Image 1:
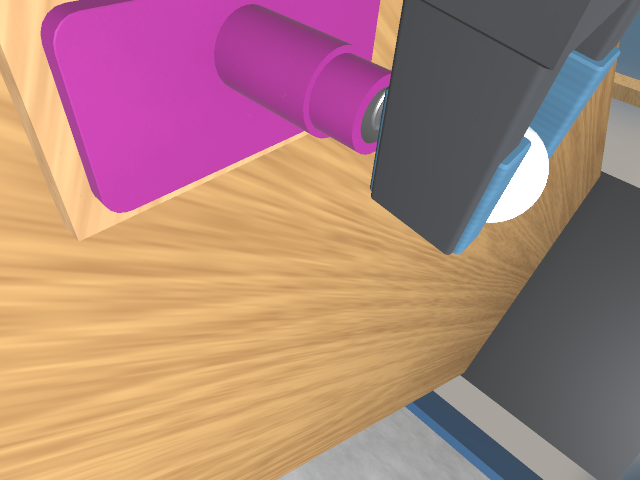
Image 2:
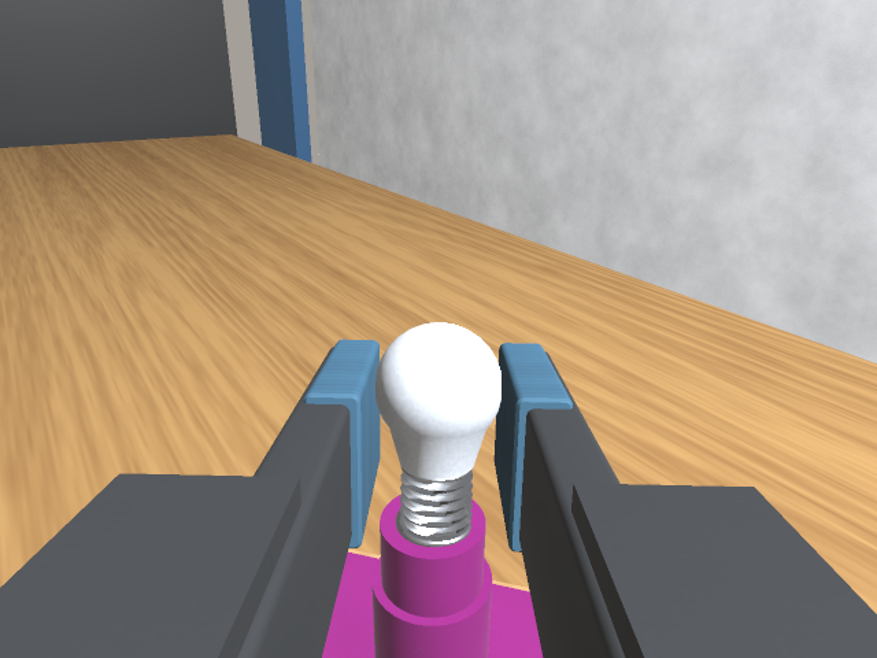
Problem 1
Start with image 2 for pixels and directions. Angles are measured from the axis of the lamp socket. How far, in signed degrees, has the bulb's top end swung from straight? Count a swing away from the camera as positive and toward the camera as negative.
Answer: +9.2°

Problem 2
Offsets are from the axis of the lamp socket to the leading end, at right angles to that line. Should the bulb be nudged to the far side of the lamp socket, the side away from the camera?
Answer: Yes

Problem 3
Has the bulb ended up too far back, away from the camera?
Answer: No

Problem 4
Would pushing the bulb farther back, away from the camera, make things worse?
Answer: No
